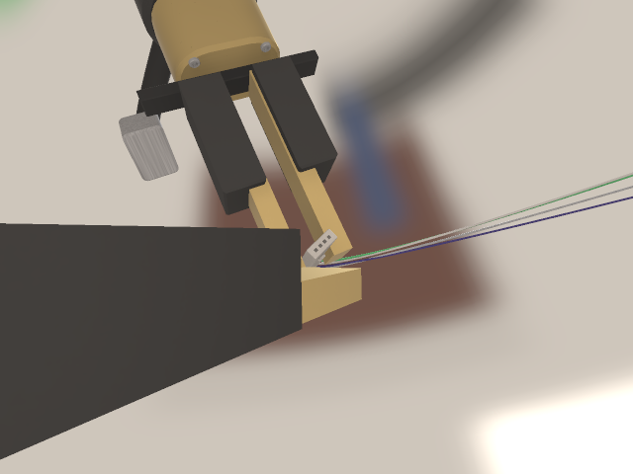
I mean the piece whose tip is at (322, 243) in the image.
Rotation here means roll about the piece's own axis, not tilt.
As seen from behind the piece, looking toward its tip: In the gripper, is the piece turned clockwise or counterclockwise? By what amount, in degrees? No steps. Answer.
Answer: Clockwise, 22°

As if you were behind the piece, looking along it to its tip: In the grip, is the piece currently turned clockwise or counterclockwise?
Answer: Clockwise

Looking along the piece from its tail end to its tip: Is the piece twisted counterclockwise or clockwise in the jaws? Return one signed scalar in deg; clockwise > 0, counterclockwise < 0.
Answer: 22
